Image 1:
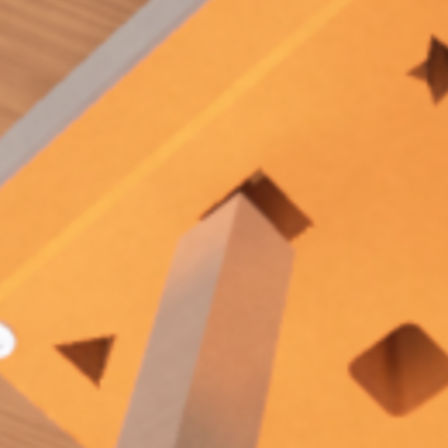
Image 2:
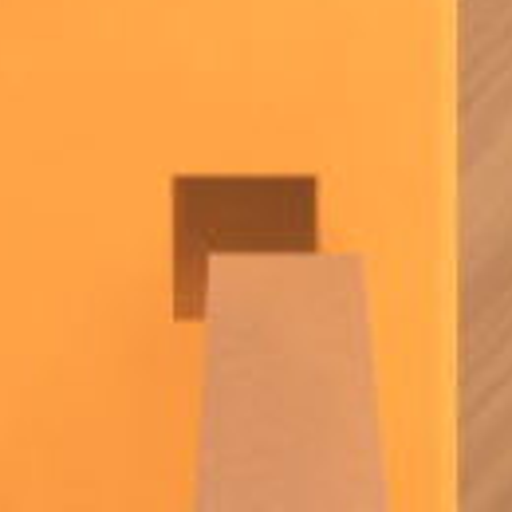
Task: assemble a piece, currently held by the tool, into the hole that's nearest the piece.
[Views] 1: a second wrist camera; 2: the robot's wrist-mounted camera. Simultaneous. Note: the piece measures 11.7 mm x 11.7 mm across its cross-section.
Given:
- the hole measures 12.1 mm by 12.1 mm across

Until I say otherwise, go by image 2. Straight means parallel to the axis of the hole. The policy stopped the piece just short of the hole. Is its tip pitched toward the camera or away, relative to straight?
Its tip is pitched away from the camera.
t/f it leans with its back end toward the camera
true
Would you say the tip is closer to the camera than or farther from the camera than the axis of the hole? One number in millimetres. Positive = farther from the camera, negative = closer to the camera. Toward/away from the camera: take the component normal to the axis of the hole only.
0
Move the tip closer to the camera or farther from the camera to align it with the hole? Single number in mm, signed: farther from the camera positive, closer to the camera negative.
0
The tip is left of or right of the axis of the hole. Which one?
Right
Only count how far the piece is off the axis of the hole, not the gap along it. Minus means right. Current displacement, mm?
-3 mm
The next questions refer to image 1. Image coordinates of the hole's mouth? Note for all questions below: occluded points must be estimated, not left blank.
(256, 221)
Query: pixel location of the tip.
(237, 244)
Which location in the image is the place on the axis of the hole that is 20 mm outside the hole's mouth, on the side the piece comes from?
(255, 287)
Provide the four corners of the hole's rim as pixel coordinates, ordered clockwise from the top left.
(198, 218), (259, 168), (314, 224), (252, 273)
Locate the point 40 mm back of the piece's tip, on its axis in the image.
(193, 418)
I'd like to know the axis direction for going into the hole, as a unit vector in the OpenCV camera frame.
[0.05, -0.56, 0.83]
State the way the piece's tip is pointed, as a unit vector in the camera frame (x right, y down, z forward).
[0.17, -0.62, 0.77]
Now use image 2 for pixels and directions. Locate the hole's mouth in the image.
(244, 249)
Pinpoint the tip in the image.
(285, 335)
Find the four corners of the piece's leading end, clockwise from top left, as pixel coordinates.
(209, 254), (361, 253), (362, 418), (208, 419)
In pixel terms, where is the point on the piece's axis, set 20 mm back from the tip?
(288, 483)
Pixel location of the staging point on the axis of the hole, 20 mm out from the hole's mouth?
(236, 414)
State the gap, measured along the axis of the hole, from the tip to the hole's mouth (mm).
12 mm
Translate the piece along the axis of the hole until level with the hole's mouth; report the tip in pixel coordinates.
(286, 245)
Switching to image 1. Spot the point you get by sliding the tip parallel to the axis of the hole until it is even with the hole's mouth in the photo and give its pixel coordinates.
(238, 207)
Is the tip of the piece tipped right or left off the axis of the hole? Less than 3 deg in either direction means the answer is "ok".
Right
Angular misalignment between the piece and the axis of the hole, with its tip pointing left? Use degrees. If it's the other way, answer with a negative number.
-7
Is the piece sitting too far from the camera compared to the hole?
No
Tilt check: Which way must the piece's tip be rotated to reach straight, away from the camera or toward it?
The tip must be rotated 5° away from the camera.
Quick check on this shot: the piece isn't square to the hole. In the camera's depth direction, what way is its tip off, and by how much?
Toward the camera, 5°
